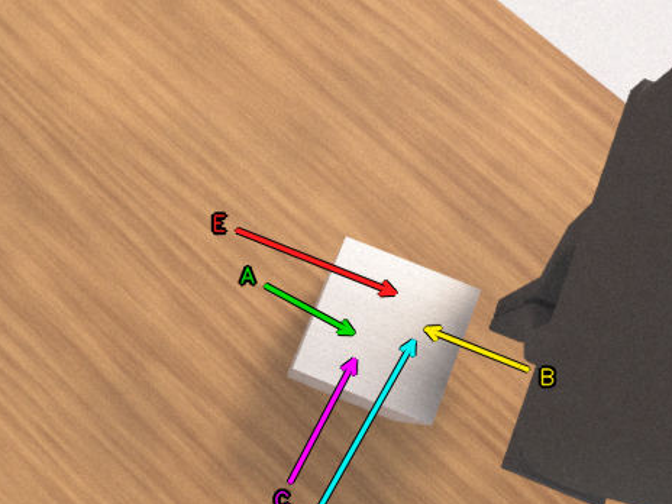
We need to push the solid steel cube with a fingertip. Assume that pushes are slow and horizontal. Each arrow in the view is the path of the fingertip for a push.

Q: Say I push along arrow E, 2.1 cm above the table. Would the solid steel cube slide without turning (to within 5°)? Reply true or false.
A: false
